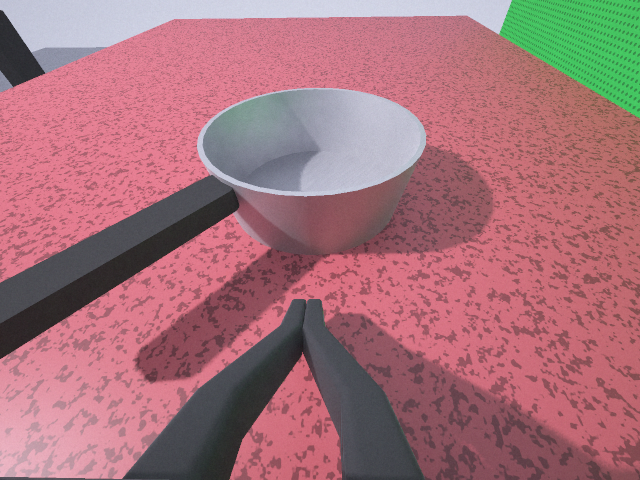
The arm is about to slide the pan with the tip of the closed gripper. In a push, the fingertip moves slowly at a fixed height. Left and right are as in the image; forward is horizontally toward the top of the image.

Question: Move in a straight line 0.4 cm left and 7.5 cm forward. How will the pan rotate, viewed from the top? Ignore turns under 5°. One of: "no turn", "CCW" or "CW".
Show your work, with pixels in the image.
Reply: The push goes from (306, 313) to (304, 214).
In the image, it goes mostly up.
The center of mass is at (307, 176). Projected to the push's height, it's at (307, 183).
The push's line passes through the center of mass.
Pushing up, through the center of mass, slides it with almost no turn.
Answer: no turn

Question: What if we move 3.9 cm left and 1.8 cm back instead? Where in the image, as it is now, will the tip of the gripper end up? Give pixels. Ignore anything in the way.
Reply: (221, 349)

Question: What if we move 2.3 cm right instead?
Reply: (351, 312)
